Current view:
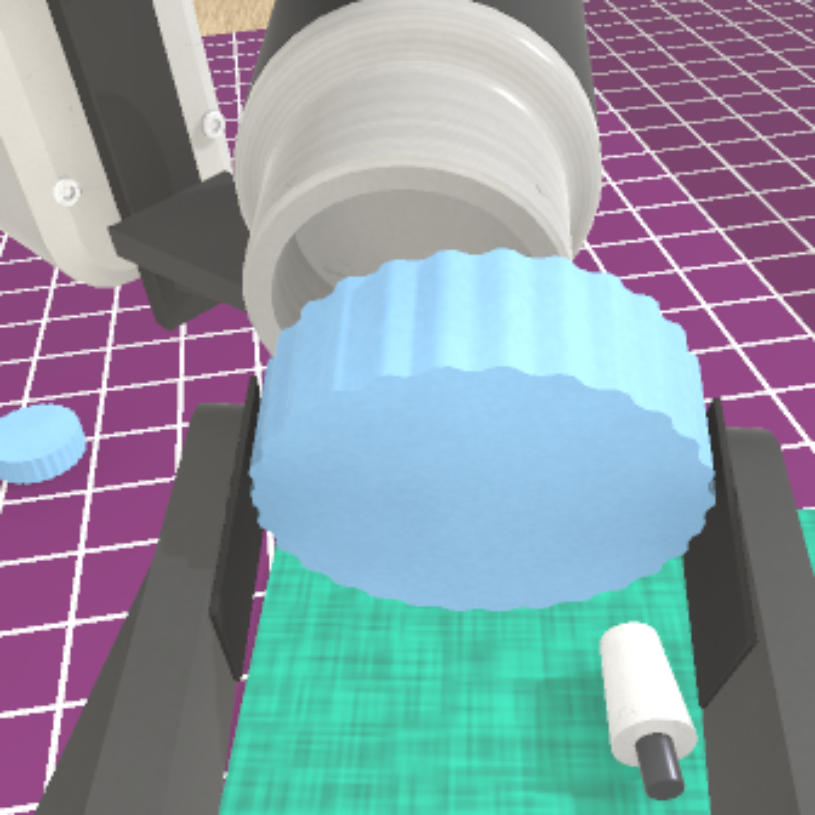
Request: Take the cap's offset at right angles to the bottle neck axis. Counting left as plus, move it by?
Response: 7.9 mm

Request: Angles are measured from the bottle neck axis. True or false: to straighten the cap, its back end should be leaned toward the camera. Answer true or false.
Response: true

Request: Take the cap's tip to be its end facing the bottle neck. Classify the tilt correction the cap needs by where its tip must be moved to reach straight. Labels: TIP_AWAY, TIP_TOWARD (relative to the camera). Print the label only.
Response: TIP_AWAY

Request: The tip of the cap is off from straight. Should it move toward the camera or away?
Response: away
